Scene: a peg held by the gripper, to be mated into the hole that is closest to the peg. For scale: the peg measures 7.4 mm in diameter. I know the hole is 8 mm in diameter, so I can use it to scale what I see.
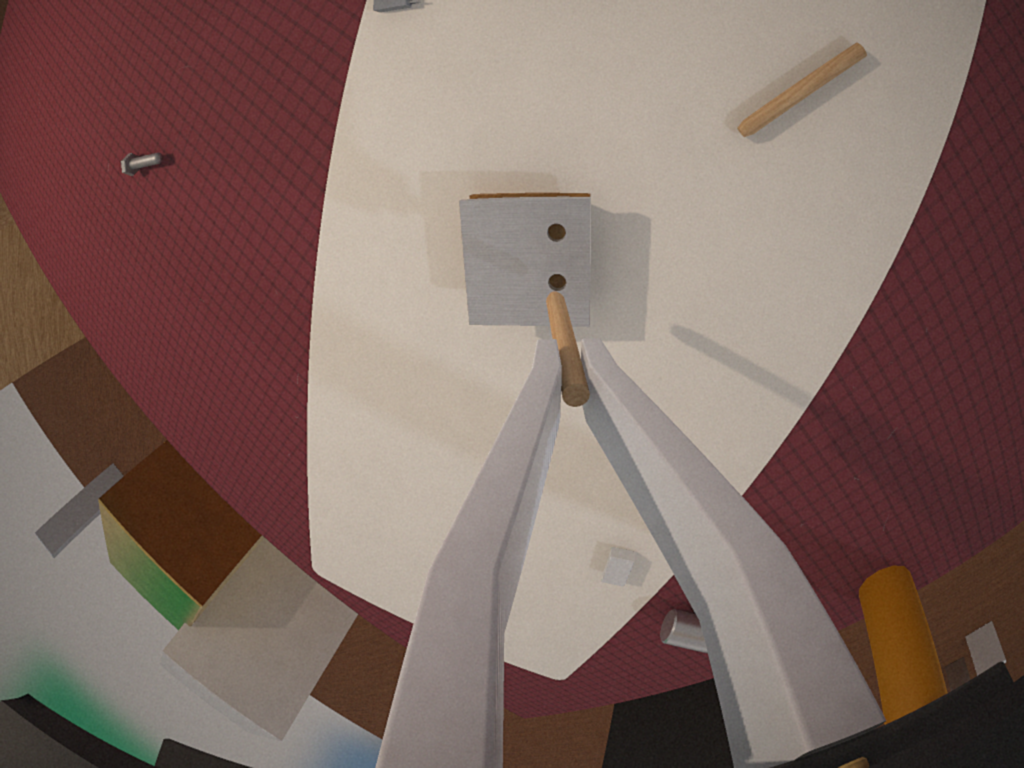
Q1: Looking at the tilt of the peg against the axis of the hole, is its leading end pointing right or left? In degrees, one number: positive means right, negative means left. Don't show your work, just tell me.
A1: -9

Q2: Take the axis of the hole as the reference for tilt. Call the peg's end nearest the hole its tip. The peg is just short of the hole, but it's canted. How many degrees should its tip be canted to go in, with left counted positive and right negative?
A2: -9°

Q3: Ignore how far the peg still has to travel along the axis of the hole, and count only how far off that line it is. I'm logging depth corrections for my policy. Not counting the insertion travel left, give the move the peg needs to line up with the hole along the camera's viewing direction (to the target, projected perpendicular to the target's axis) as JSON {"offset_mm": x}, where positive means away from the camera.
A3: {"offset_mm": -1}
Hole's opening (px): (557, 282)
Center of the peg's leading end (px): (554, 297)
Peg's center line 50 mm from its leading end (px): (567, 353)
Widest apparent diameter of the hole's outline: 18 px
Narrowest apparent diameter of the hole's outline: 17 px
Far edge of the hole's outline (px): (555, 290)
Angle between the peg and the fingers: 0°
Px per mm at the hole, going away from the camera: 2.2
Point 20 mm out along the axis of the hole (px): (553, 297)
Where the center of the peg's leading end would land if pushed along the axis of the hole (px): (557, 284)
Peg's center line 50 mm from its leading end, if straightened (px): (543, 348)
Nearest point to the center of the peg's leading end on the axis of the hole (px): (554, 294)
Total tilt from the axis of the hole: 9°
